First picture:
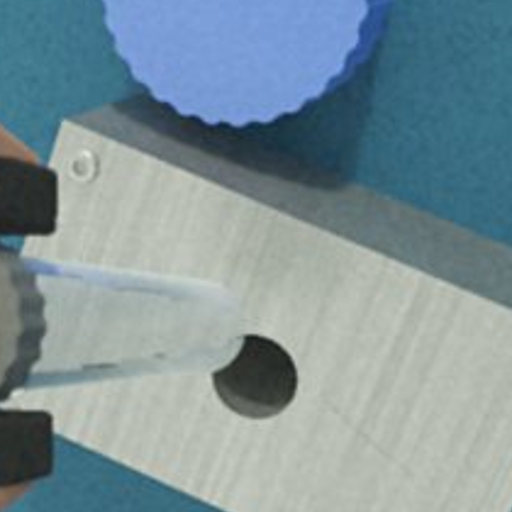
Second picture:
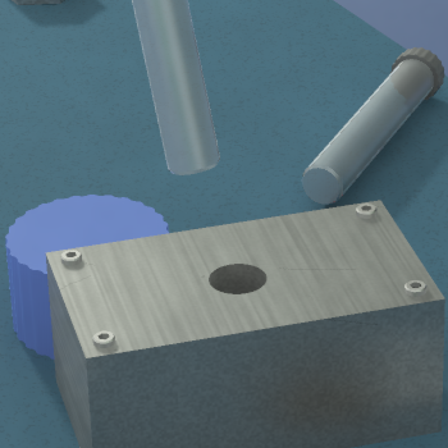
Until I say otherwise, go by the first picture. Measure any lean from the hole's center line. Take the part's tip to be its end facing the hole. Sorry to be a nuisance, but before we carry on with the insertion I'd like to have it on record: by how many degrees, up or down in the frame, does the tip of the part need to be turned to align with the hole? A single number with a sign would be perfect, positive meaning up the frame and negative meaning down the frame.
+16°
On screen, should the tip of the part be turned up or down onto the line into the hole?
up
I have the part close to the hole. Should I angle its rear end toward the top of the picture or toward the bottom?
Bottom
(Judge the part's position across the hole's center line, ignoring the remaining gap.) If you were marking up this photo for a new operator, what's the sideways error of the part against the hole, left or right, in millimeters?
Left, 1.4 mm
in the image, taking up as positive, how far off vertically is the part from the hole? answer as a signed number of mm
+14.9 mm
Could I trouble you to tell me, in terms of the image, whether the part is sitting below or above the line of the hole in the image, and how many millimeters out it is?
Above, 14.9 mm
